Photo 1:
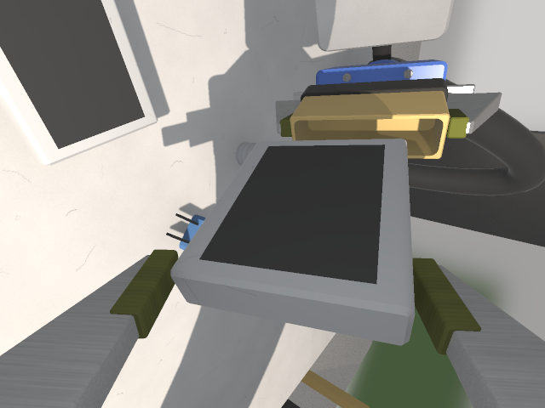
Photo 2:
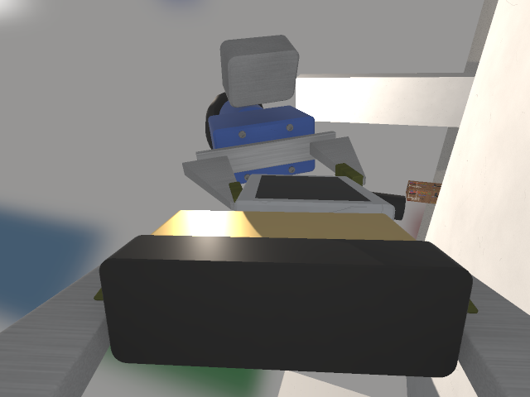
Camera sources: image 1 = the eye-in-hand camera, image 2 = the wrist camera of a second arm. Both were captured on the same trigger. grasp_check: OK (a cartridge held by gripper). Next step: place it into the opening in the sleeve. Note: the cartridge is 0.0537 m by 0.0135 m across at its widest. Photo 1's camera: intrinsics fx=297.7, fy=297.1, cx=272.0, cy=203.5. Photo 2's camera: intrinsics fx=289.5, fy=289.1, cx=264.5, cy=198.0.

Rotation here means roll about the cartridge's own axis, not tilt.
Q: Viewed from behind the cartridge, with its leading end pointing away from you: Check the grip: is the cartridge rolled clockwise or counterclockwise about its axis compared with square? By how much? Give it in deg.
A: Counterclockwise, 9°
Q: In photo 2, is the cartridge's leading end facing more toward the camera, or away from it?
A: Toward
